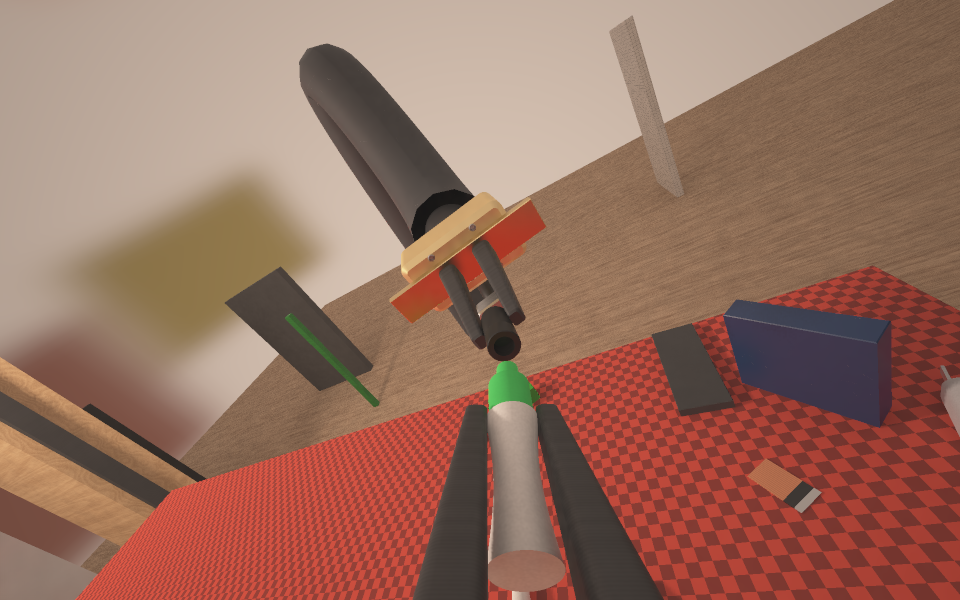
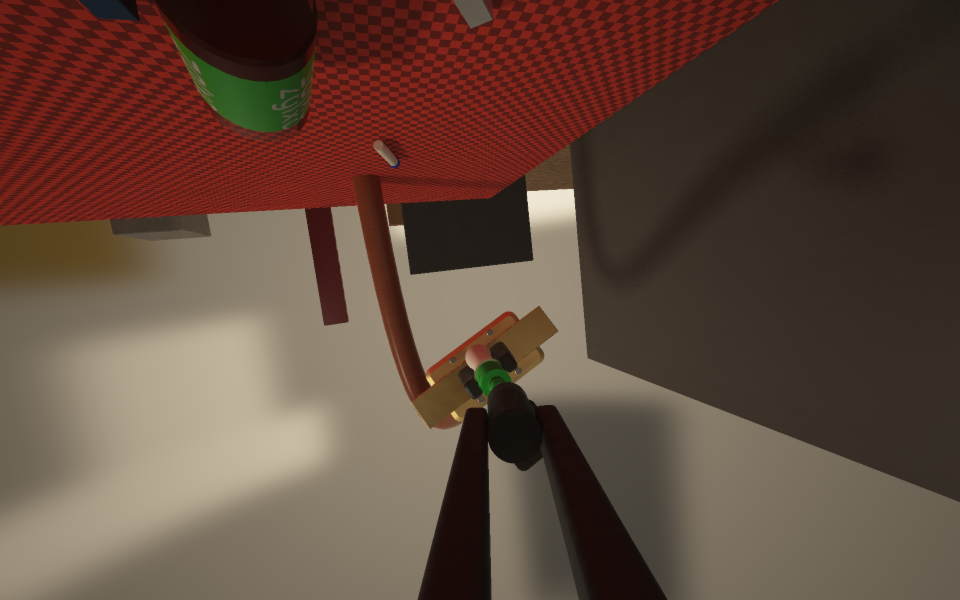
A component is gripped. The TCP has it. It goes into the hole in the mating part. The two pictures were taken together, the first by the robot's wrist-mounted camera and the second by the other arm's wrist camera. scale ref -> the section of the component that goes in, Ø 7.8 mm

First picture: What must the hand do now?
Tilt the component's back end 7.8 deg right and 7.4 deg toward the camera, pivoting on its tip. Move the component 1.7 mm right. Then push it straight in.
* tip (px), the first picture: (507, 368)
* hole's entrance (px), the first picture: (504, 346)
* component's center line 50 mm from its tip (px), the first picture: (519, 505)
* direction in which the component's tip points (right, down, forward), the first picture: [0.02, -0.45, 0.89]
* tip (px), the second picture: (501, 391)
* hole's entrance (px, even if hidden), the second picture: (507, 401)
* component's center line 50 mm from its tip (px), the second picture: (482, 362)
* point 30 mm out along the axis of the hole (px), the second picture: (503, 382)
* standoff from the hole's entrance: 18.9 mm
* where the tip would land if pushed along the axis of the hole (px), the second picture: (503, 404)
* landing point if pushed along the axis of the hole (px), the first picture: (500, 346)
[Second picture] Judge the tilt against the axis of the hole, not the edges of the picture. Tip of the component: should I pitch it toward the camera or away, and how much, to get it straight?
Toward, 6.0°
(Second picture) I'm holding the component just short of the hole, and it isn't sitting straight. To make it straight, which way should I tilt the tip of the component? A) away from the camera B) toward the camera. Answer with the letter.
B
